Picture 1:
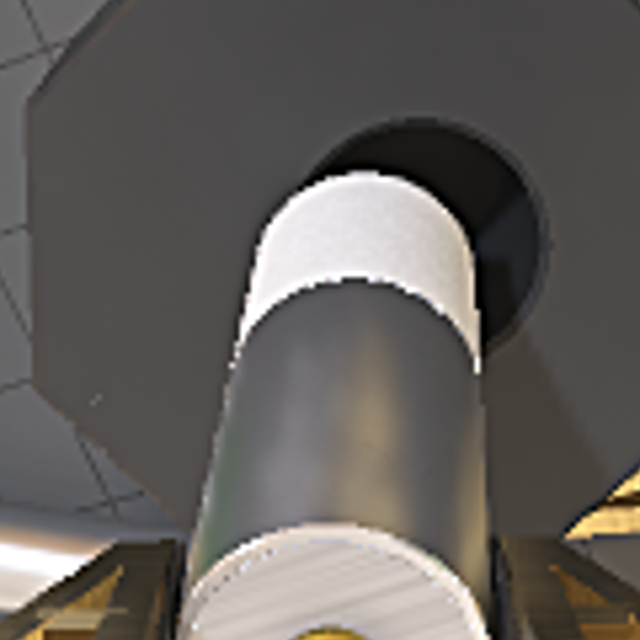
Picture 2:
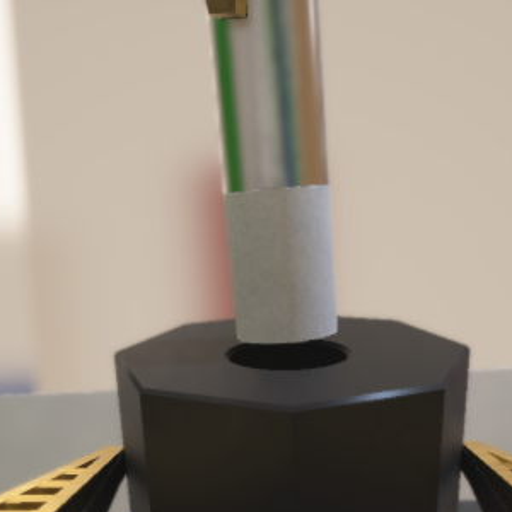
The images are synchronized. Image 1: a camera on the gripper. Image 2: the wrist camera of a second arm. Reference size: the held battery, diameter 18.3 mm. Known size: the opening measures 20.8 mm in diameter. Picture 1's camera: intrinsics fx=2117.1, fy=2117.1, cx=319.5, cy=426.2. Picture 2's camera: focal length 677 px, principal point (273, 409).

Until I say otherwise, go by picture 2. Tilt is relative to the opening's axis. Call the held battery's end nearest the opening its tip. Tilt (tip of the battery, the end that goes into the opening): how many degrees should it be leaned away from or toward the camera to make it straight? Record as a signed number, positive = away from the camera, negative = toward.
4.1°
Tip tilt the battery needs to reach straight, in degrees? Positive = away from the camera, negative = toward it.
+4.1°
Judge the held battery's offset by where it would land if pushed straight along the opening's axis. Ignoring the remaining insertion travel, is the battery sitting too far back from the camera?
Yes.
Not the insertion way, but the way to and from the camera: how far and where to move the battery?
4.9 mm closer to the camera
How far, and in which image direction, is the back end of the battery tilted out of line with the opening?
3.4° to the left
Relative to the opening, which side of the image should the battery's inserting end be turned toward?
Left
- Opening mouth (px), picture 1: (418, 249)
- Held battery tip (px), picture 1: (364, 277)
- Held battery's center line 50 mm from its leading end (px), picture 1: (341, 551)
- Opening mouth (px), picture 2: (288, 352)
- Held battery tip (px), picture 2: (287, 336)
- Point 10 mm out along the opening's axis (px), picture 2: (287, 296)
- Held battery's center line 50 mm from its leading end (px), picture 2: (264, 32)
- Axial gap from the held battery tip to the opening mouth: 1.8 mm
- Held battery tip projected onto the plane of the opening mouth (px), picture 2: (287, 345)
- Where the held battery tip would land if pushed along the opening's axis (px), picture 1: (364, 271)
